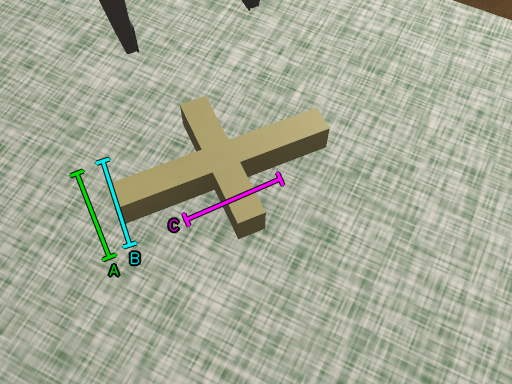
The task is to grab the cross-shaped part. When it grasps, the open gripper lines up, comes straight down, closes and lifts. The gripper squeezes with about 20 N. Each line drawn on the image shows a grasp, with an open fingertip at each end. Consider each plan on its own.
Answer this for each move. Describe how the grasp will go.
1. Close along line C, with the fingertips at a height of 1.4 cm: It's held firmly, and lifts cleanly.
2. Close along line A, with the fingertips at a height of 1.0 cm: The fingers miss it, and close on air.
